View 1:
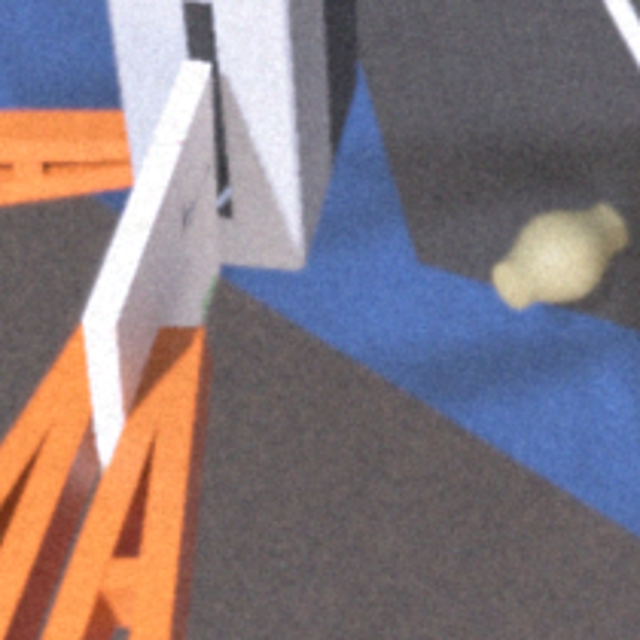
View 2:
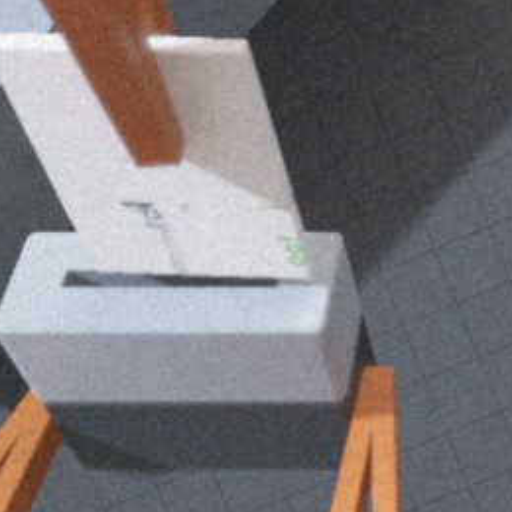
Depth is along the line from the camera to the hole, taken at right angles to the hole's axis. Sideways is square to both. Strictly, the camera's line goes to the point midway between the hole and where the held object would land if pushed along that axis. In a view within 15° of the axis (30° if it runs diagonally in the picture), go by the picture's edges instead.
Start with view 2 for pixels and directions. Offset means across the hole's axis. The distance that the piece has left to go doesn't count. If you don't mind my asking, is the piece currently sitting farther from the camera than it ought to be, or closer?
closer
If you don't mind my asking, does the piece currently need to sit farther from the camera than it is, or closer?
farther
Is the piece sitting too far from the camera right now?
No
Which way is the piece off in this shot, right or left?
It's off to the right.
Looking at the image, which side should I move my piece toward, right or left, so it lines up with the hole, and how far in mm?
Left, 3.8 mm
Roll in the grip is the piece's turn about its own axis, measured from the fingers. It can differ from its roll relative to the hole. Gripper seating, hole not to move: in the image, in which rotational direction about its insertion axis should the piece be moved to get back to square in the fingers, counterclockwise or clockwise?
Counterclockwise
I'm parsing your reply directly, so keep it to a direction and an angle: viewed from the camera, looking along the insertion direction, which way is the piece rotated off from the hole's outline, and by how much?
clockwise 2.5°
